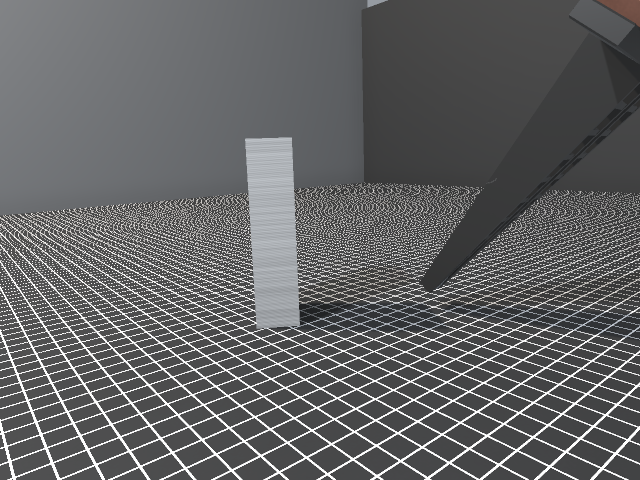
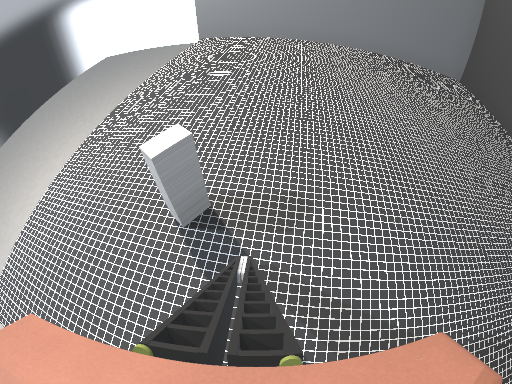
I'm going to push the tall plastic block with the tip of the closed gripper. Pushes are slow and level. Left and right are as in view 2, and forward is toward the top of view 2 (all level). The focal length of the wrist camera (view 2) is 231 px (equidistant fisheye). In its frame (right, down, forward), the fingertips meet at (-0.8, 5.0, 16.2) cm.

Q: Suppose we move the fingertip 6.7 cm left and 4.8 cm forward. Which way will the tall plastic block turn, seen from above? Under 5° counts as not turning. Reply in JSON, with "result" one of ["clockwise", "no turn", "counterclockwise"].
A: {"result": "clockwise"}
